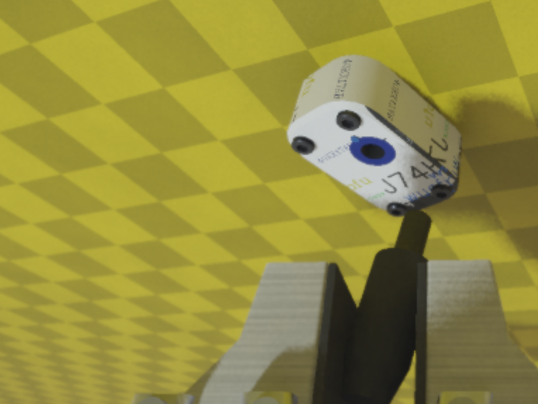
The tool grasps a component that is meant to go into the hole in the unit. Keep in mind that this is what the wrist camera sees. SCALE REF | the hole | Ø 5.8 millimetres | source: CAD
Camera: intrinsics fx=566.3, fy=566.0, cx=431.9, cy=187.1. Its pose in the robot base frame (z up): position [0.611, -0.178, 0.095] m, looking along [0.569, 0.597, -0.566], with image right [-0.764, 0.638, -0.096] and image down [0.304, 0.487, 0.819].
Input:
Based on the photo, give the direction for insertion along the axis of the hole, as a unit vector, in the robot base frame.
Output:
[0.00, 0.00, -1.00]
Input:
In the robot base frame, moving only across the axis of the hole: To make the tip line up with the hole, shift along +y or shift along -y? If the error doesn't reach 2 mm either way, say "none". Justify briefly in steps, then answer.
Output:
Move right ≈ -11.7 mm, along [-0.66, 0.75, 0.00]
Move farther from the camera ≈ 13.3 mm, along [0.75, 0.66, 0.00]
y: -11.7 × 0.75 + 13.3 × 0.66 = 0.0 mm
Final answer: none
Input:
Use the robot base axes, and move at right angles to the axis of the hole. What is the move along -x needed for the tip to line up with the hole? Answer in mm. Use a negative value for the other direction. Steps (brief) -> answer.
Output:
Move right ≈ -11.7 mm, along [-0.66, 0.75, 0.00]
Move farther from the camera ≈ 13.3 mm, along [0.75, 0.66, 0.00]
x: -11.7 × -0.66 + 13.3 × 0.75 = 17.7 mm
Final answer: -17.7
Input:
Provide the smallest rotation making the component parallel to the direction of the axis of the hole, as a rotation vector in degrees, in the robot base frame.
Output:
[-7, -4, 0]
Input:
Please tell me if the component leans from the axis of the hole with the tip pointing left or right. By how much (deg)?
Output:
Right, 8°
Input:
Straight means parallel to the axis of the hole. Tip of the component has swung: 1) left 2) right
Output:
2
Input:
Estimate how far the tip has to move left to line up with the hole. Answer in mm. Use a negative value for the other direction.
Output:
+11.7
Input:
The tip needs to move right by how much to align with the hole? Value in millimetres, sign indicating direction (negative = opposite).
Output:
-11.7
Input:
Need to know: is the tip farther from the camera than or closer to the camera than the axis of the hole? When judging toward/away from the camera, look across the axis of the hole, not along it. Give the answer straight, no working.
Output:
Closer
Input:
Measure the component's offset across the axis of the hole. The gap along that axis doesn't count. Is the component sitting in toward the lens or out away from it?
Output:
in
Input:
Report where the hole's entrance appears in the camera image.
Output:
(372, 151)
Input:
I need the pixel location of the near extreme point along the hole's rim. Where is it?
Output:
(373, 143)
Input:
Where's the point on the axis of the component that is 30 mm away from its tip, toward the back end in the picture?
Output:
(374, 367)
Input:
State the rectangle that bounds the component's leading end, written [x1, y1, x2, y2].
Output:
[409, 209, 428, 221]
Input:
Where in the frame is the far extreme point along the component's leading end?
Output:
(417, 220)
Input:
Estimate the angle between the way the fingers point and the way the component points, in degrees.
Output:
13°
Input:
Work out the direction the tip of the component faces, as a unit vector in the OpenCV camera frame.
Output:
[0.22, -0.77, 0.60]
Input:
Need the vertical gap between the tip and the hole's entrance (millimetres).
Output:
23.3 mm
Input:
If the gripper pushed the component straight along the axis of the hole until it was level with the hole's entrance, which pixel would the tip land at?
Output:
(430, 123)
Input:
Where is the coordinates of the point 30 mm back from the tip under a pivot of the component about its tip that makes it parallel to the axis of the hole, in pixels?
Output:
(398, 374)
